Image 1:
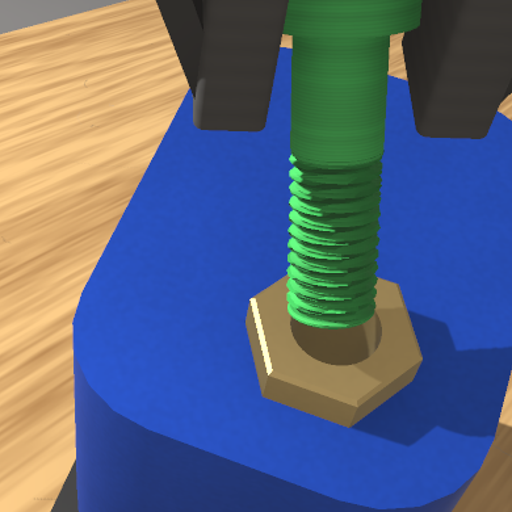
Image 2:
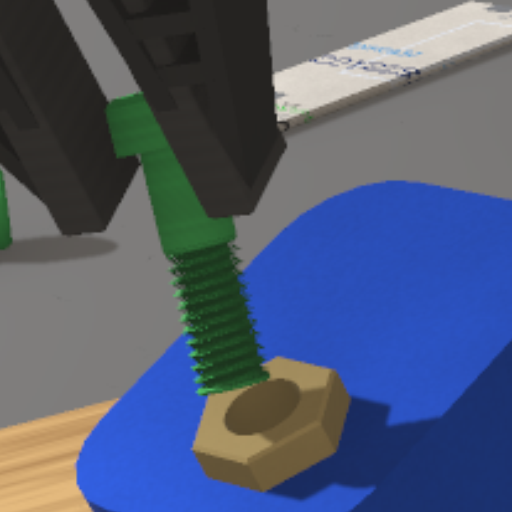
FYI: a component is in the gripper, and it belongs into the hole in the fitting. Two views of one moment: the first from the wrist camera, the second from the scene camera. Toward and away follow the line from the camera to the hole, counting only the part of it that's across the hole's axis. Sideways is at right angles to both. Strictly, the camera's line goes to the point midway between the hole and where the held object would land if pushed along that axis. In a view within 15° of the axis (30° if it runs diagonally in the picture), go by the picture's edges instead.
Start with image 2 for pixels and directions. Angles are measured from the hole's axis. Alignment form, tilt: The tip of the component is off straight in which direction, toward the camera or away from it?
The tip is off straight by 28.2° toward the camera.
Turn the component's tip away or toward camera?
away
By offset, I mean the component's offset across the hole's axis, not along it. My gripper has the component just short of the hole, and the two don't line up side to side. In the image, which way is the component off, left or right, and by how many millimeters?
Left, 1.5 mm
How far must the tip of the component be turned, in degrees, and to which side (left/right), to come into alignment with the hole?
14.7 degrees, right
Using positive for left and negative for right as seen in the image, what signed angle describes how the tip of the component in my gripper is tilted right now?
14.7°
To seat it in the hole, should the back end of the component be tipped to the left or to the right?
left
